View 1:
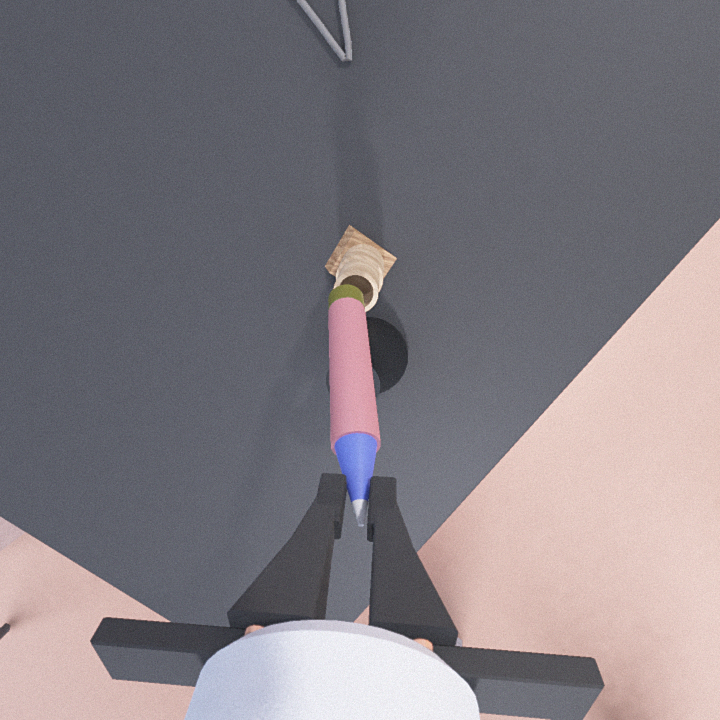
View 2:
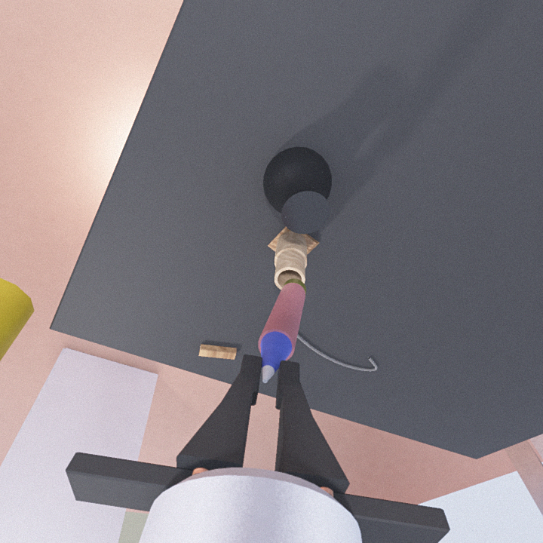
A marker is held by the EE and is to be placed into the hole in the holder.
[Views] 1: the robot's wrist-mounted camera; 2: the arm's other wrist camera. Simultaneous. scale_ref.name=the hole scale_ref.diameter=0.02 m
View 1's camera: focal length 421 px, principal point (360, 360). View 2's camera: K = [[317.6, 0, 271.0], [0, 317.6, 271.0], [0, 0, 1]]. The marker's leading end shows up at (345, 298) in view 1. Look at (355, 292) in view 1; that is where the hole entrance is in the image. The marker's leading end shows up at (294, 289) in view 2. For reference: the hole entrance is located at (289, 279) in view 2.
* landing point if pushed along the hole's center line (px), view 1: (347, 291)

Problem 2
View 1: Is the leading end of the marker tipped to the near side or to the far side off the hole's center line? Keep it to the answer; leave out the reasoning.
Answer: near side
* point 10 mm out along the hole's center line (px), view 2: (289, 287)
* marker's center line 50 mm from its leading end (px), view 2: (286, 313)
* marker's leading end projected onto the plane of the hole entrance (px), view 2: (294, 281)
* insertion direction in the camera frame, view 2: [0.08, -0.56, 0.83]

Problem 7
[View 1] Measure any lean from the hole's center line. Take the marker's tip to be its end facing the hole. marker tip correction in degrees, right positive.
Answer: 12.2
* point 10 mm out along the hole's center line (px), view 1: (354, 298)
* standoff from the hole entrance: 11.5 mm

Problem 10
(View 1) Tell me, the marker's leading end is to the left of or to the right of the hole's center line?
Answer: left

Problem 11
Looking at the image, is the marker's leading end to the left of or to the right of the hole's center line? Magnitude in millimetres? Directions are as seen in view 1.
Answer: left, 4.3 mm
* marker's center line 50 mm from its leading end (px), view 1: (350, 364)
